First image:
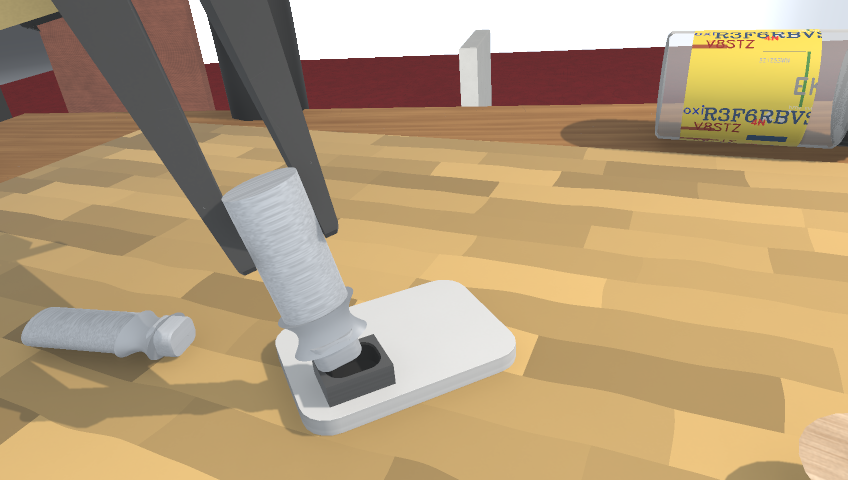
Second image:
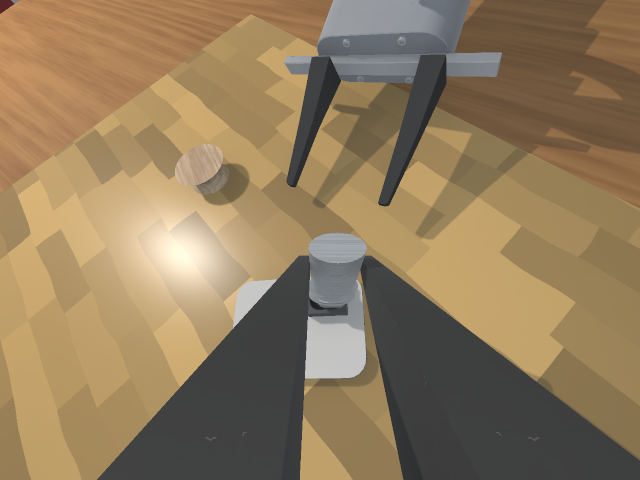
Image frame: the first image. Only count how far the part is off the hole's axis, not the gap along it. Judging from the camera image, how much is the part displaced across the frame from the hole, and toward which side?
3.6 mm toward the left

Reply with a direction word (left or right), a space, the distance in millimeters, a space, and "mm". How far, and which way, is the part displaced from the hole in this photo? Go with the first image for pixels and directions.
left 3.6 mm

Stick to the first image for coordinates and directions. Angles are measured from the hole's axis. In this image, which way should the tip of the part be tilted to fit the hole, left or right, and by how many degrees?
Left, 11 degrees

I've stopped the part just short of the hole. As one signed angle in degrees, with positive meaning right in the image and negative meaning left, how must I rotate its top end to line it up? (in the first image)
11°

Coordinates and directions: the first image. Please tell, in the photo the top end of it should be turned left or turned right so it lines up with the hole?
right

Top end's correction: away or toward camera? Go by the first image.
away
